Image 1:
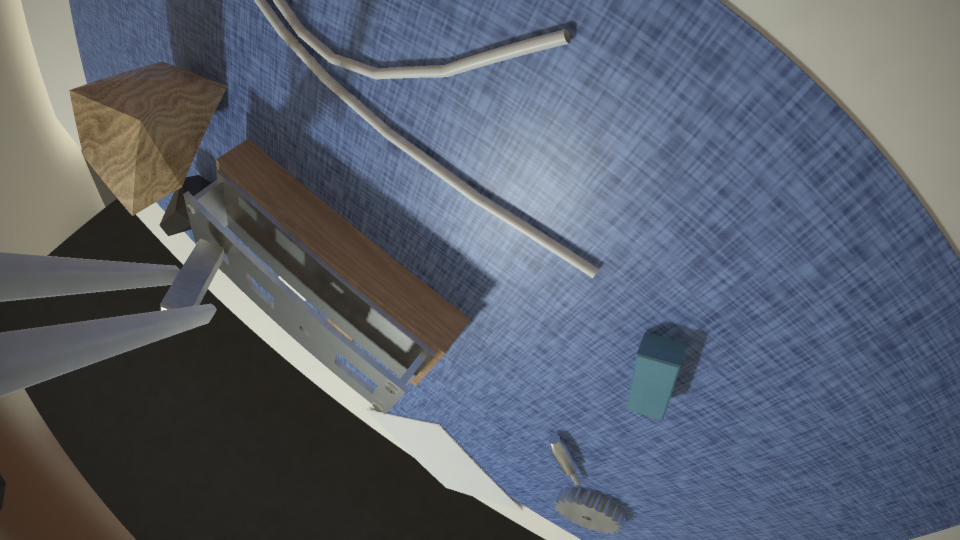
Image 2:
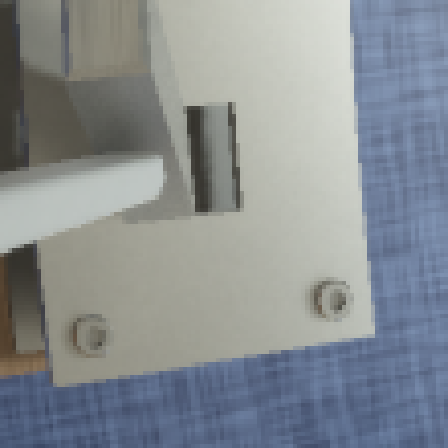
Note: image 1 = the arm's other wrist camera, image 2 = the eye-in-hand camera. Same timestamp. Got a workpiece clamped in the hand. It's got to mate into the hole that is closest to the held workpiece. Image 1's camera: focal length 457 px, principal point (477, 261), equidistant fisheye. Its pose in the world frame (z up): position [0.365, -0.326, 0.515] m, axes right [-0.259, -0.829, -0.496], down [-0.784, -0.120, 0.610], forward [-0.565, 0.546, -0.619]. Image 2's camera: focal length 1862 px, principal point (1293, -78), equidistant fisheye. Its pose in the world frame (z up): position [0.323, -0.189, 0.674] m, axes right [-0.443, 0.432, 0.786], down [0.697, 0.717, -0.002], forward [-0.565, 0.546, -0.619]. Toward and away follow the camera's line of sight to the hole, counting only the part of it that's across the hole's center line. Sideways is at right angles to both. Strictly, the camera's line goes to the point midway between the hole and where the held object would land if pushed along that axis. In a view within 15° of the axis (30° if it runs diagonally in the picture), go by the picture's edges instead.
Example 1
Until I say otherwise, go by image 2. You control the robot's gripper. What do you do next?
Tilt the workpiece's tail end 16° down in the image and 31° away from the camera, pivoting on its leading end. Roll it 2° counterclockwise, as seen from its tail end. Shift the workpiece 3.1 mm up in the image and 6.7 mm away from the camera. Then guide it straight in.
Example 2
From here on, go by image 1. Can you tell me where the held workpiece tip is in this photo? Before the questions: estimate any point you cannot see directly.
(211, 249)
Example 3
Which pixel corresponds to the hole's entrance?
(219, 252)
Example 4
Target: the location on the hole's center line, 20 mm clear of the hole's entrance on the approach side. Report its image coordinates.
(189, 278)
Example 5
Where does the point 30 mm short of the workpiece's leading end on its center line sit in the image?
(187, 292)
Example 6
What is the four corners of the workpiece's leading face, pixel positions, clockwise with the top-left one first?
(202, 239), (223, 247), (221, 258), (200, 250)
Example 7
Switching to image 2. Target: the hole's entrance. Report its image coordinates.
(204, 160)
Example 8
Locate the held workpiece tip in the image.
(156, 170)
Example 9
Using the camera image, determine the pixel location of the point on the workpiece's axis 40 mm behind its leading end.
(109, 32)
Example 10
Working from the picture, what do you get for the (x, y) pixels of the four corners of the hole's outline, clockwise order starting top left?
(165, 108), (234, 102), (242, 210), (174, 218)
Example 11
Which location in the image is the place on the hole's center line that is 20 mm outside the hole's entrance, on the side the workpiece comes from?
(259, 179)
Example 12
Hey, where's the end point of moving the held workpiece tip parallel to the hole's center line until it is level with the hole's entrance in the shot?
(147, 166)
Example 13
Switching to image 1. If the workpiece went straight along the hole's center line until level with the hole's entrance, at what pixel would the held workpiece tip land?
(218, 244)
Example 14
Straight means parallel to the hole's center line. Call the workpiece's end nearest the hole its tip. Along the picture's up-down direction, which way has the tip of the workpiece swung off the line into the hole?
Upward
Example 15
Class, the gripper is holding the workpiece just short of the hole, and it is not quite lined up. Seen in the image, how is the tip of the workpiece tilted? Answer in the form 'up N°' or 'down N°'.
up 14°
